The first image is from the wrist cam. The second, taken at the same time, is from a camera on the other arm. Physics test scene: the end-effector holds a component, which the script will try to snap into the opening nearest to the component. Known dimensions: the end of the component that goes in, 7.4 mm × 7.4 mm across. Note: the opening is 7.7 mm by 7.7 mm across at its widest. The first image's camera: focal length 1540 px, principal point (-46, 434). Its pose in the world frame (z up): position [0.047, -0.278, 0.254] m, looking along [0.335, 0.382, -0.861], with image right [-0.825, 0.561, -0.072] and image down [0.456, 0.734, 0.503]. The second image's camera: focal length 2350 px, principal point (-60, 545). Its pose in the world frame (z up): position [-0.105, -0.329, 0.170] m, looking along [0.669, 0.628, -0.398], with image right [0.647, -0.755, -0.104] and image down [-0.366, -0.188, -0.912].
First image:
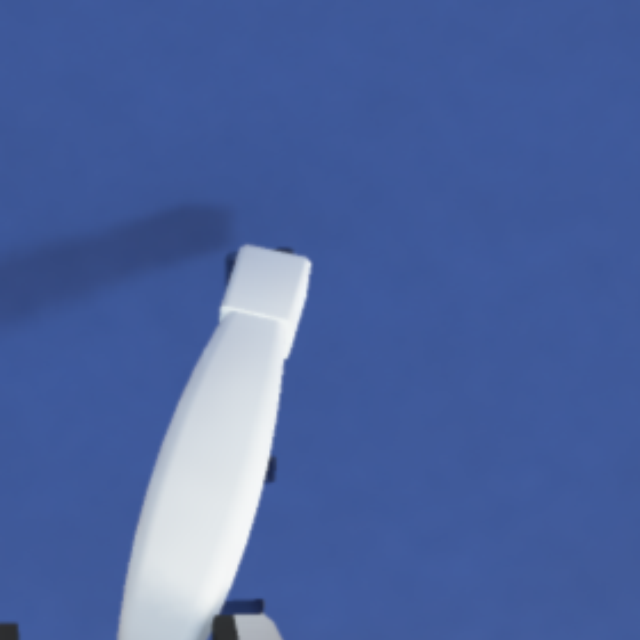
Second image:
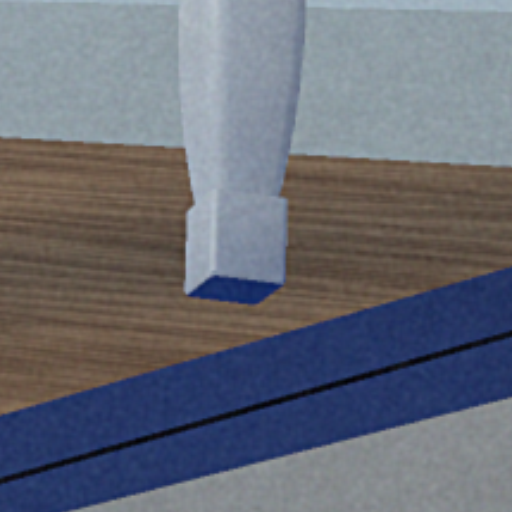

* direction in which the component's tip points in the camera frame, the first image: [0.34, -0.84, 0.42]
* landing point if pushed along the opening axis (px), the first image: (265, 202)
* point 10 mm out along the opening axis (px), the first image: (267, 341)

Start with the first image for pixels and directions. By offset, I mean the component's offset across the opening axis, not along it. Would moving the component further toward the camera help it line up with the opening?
No

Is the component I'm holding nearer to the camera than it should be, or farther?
It's nearer than it should be.
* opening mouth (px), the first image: (259, 270)
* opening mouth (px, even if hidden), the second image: (214, 411)
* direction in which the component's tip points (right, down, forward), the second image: [-0.05, 0.98, -0.19]
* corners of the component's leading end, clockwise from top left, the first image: (241, 242), (312, 257), (306, 297), (238, 282)
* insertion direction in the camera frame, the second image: [0.27, 0.96, -0.07]
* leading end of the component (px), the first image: (274, 270)

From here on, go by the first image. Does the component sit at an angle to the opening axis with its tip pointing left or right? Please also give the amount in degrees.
right, 20°
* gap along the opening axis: 9 mm
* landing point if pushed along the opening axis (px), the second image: (262, 386)
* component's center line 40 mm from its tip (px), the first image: (169, 606)
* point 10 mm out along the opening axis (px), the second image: (186, 312)
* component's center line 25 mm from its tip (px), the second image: (241, 34)
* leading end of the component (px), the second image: (234, 290)

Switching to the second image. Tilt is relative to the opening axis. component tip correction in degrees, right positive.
17

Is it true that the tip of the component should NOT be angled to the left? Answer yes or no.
yes
